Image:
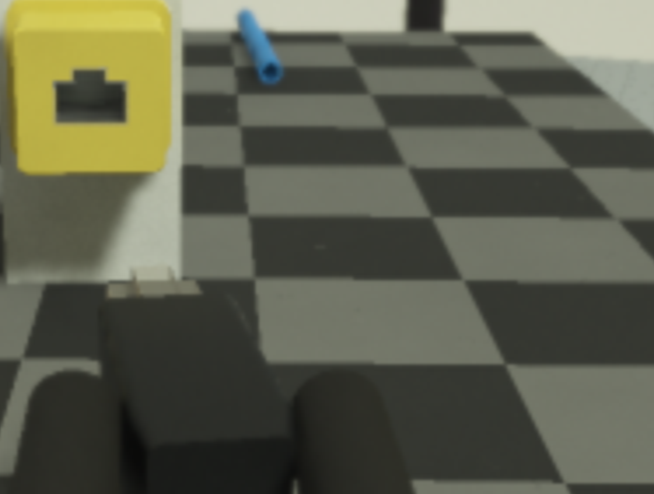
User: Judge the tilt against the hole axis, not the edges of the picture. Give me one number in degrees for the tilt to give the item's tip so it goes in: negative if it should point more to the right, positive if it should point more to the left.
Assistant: -4.6°
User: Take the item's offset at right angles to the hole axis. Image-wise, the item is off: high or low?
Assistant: Low
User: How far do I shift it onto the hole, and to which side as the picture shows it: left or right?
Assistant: 7.1 mm to the left
